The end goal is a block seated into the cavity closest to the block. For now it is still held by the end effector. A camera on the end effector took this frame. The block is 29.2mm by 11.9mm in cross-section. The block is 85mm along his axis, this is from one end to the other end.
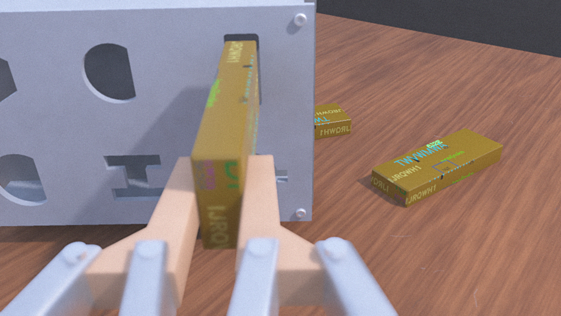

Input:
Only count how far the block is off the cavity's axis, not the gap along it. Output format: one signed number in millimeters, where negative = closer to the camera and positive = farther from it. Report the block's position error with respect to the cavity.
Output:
-1.1
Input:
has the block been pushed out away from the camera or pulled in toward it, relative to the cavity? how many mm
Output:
pulled in toward the camera, 1.1 mm
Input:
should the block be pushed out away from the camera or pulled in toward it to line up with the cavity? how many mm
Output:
pushed out away from the camera, 1.1 mm
